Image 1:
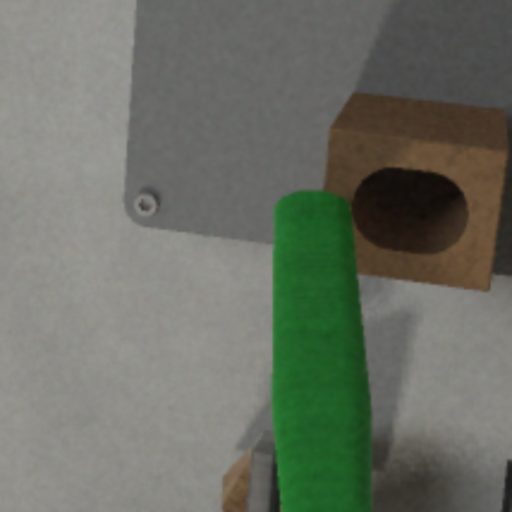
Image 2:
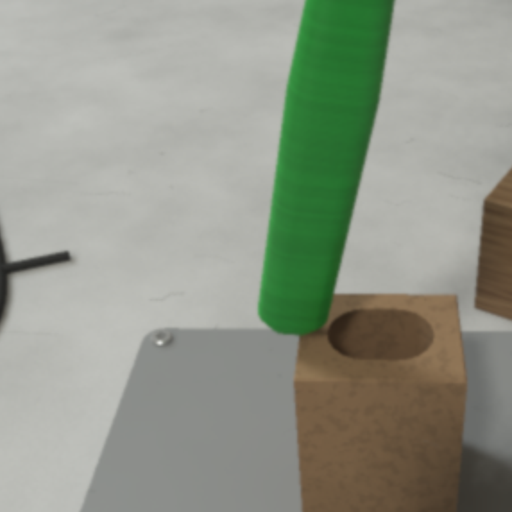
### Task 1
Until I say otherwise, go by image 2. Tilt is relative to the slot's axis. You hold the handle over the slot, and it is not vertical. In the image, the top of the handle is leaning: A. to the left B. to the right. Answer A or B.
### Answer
B
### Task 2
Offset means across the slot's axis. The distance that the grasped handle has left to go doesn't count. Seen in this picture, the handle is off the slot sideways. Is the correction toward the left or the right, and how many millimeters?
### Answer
Toward the right, 17 mm
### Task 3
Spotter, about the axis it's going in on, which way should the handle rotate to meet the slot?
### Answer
Clockwise
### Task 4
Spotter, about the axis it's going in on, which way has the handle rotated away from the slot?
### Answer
Counterclockwise
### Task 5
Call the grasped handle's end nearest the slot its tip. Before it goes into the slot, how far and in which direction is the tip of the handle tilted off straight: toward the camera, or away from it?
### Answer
15° away from the camera
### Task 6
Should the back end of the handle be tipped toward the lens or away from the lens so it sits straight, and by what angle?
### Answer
Away from the lens, 15°
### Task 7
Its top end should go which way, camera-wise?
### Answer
Away from the camera.
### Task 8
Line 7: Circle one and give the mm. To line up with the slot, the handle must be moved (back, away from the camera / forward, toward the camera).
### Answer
Forward, toward the camera, 1 mm
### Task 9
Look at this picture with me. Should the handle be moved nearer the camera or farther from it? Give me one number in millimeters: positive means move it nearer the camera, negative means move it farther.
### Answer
+1 mm
